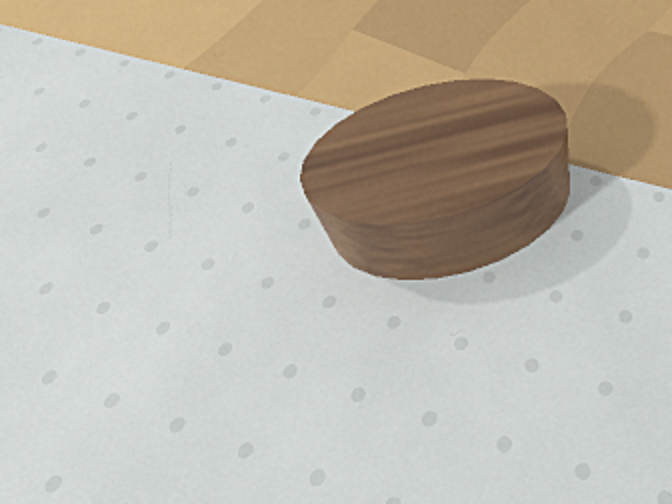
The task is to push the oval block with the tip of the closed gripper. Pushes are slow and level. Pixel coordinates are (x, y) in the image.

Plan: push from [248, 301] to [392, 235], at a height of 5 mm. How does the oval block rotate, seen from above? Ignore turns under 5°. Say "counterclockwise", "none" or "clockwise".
none
